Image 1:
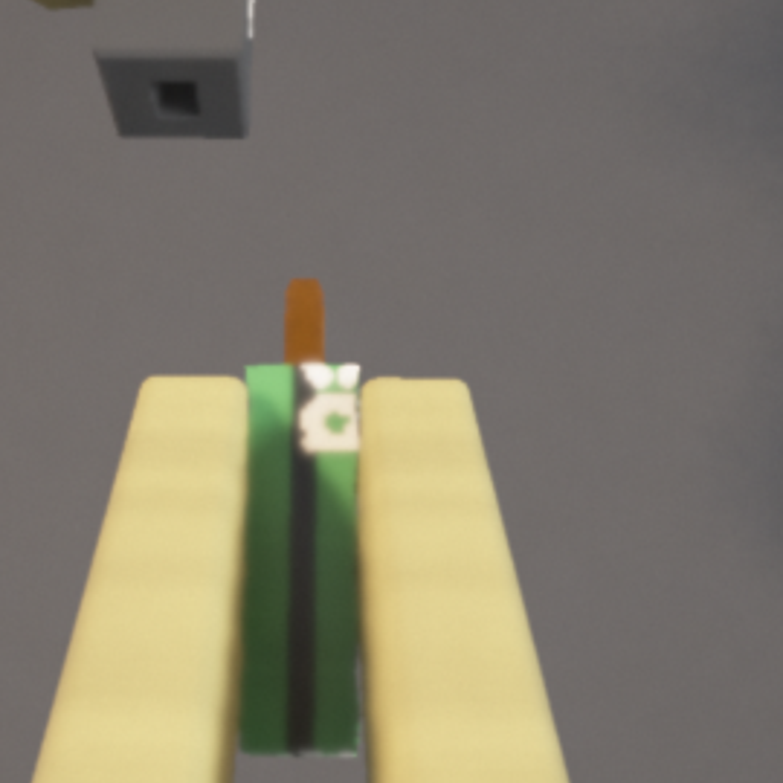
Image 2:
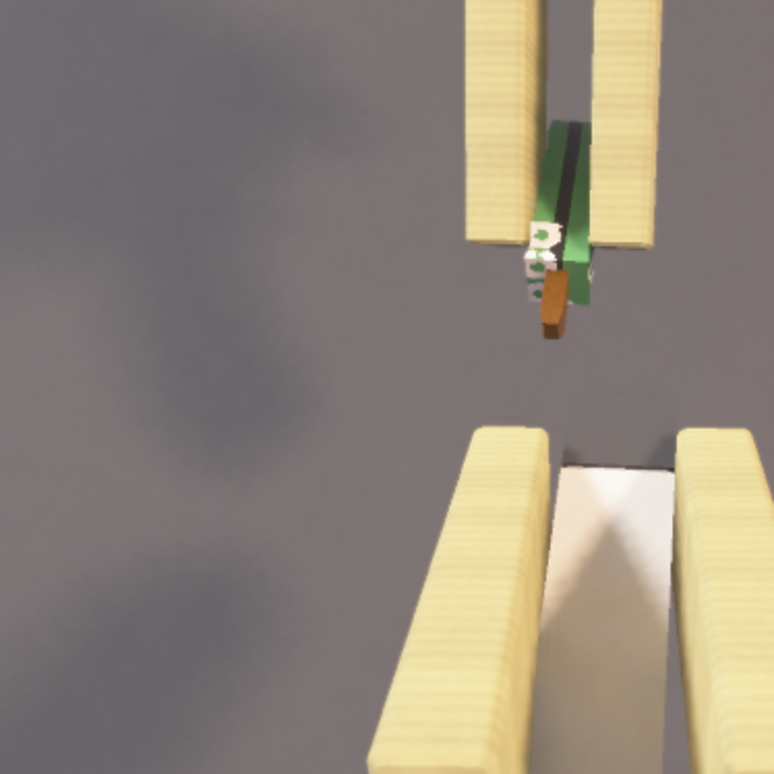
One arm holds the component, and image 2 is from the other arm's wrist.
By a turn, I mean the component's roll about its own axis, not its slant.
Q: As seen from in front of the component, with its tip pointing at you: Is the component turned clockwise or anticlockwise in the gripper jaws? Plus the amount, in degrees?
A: 3 degrees clockwise
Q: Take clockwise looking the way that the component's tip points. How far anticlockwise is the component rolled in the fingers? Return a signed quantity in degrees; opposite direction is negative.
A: +3
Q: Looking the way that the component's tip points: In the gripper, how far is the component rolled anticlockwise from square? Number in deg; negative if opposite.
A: +3
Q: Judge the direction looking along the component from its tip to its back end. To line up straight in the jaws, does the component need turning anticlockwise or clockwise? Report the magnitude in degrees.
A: 3 degrees anticlockwise
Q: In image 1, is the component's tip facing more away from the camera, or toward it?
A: Away
